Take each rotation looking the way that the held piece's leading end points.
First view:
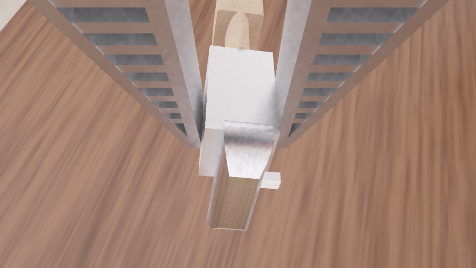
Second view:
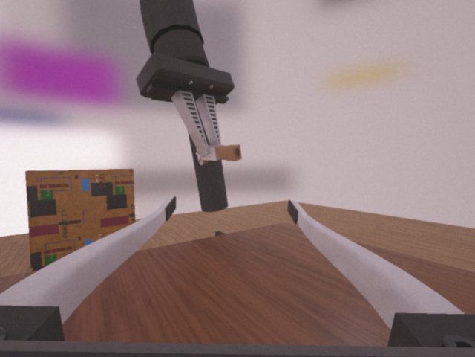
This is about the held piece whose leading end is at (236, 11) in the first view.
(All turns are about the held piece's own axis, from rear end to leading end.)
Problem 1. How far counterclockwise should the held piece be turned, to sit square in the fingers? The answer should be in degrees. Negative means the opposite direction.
8.4
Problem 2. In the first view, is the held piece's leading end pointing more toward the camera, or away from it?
away
